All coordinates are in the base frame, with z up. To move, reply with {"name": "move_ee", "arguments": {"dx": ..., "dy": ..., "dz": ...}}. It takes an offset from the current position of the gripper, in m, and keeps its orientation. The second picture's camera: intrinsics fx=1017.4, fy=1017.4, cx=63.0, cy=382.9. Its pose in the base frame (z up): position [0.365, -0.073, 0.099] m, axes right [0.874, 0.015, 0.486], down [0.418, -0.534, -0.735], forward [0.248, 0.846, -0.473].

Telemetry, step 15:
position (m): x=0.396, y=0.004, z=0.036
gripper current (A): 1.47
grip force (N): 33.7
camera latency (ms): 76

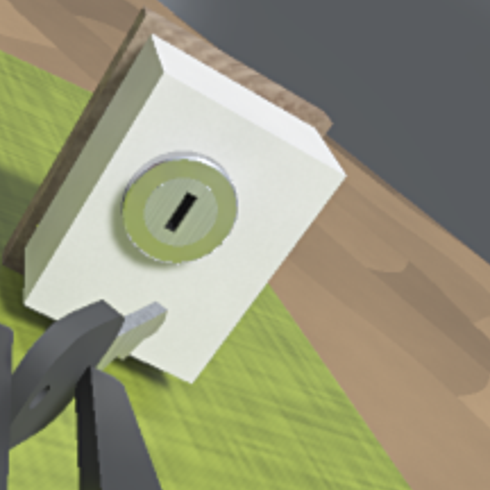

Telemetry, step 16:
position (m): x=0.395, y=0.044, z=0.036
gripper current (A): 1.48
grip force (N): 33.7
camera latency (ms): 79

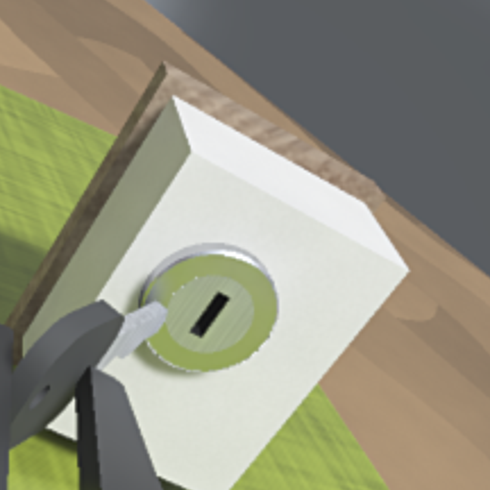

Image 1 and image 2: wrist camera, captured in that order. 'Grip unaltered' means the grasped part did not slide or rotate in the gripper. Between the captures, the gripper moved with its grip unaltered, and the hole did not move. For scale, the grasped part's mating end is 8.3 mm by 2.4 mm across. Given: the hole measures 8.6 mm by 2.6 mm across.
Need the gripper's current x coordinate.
0.395
